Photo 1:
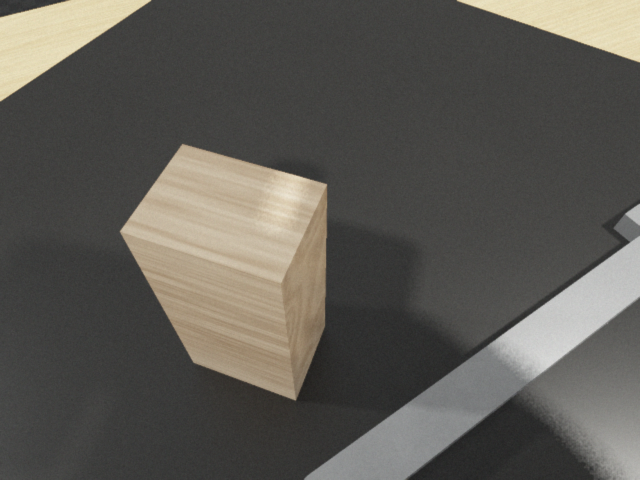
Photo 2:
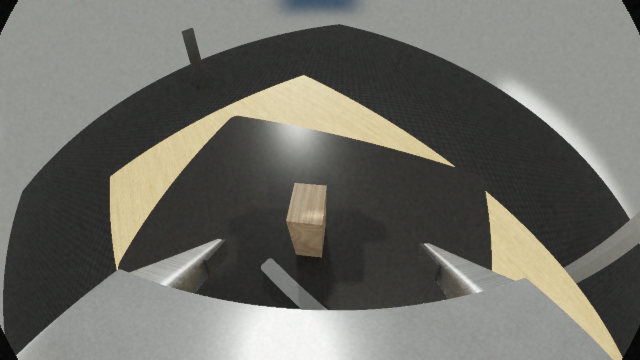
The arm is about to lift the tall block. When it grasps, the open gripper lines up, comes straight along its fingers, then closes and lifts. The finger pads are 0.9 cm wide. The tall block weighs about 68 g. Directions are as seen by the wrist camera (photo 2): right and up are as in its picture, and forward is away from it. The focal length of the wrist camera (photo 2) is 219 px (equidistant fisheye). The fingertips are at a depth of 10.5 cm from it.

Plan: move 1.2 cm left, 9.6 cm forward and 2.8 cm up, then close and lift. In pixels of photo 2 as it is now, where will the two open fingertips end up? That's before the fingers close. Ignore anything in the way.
(255, 188) and (362, 190)

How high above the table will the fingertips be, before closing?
9.1 cm

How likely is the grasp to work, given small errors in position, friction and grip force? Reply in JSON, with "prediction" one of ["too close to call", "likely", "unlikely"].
{"prediction": "too close to call"}

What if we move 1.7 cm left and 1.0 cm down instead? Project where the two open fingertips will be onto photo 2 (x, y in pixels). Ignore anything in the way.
(203, 260) and (387, 270)

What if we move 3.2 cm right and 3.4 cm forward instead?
(293, 234) and (437, 232)
